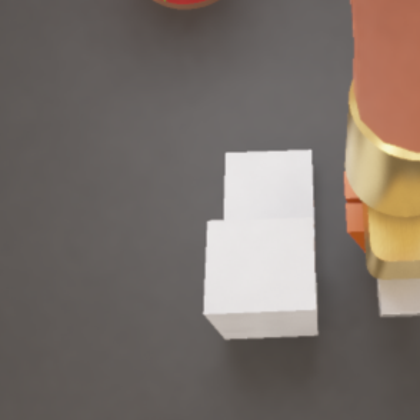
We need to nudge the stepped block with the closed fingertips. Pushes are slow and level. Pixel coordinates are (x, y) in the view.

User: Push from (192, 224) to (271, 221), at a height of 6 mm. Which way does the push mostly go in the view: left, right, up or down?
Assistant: right

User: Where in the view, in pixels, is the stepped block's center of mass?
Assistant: (267, 259)

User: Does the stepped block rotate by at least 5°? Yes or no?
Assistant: Yes
